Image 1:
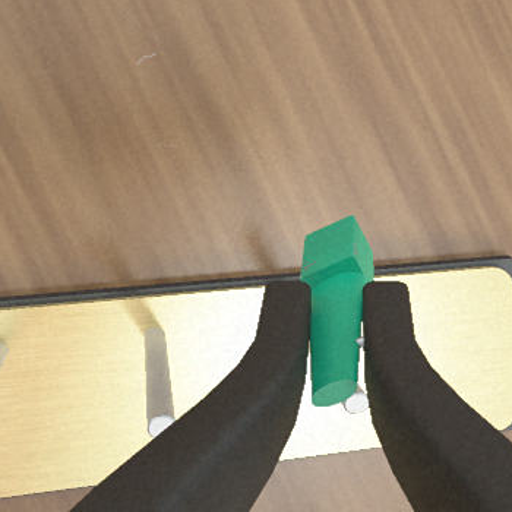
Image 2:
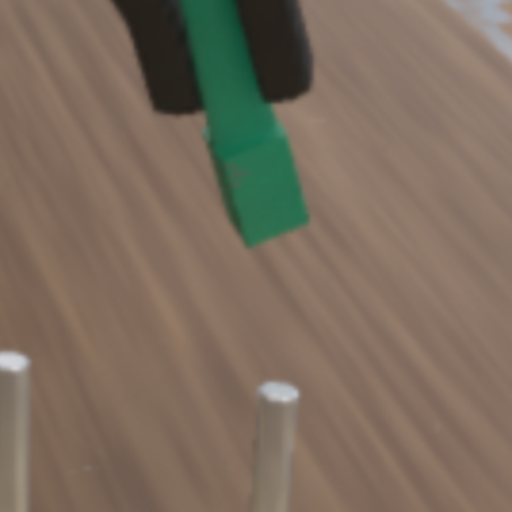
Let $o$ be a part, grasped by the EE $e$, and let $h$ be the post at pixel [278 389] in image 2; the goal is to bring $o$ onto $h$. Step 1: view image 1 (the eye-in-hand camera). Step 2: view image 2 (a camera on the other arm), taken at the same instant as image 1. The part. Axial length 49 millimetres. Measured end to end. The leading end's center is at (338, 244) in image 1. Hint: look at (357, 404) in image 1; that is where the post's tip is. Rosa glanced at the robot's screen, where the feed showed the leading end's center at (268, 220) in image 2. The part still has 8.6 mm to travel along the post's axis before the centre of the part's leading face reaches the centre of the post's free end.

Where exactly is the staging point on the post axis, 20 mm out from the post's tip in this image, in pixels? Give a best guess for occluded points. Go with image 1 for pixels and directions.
(383, 442)

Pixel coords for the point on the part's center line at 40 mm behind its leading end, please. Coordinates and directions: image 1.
(335, 357)

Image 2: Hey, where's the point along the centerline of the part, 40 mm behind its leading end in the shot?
(212, 18)

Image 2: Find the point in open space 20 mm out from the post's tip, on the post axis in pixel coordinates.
(287, 269)

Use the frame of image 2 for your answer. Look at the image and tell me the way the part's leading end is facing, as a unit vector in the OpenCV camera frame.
[0.34, 0.73, 0.59]

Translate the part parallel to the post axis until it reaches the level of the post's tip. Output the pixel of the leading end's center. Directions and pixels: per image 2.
(265, 267)

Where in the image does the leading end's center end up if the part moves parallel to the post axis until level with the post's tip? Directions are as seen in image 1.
(329, 236)

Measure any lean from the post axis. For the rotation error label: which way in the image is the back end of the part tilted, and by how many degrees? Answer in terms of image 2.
Left, 14°

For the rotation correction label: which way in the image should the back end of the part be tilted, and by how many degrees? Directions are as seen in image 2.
Right, 14°

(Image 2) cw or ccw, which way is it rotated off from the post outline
ccw

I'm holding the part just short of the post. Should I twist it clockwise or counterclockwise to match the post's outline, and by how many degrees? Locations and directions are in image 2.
Clockwise, 26 degrees.

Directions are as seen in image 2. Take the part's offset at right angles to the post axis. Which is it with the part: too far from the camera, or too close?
Too far from the camera, 34.8 mm.

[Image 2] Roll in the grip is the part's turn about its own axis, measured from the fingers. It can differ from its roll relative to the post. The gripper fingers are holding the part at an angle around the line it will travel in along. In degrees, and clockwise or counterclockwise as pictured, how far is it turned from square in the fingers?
26 degrees, counterclockwise

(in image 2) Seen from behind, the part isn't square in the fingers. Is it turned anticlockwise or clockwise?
anticlockwise

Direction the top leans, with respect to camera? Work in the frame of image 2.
Toward the camera.

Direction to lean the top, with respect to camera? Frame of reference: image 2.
Away from the camera.

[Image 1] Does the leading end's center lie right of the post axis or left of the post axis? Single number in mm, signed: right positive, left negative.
-5.8

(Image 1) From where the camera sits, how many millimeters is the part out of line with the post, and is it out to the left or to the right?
5.8 mm, to the left

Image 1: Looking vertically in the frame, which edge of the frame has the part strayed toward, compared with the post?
The top edge

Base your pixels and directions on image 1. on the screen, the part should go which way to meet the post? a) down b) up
a
